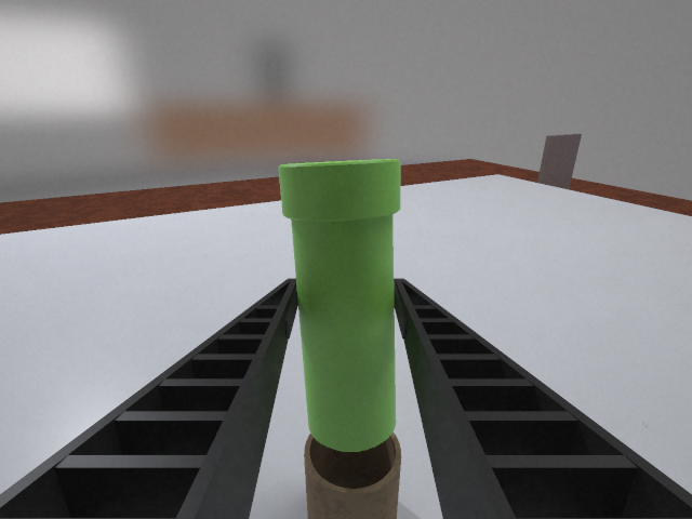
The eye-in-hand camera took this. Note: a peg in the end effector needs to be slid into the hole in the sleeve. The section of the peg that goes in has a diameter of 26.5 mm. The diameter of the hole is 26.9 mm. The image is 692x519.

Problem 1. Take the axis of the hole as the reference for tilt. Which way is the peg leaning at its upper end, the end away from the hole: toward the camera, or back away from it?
Back away from it

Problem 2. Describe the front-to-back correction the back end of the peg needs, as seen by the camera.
Leaning toward the camera

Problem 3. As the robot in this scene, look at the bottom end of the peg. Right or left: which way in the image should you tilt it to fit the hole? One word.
left

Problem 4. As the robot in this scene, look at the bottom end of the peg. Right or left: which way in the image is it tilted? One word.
right
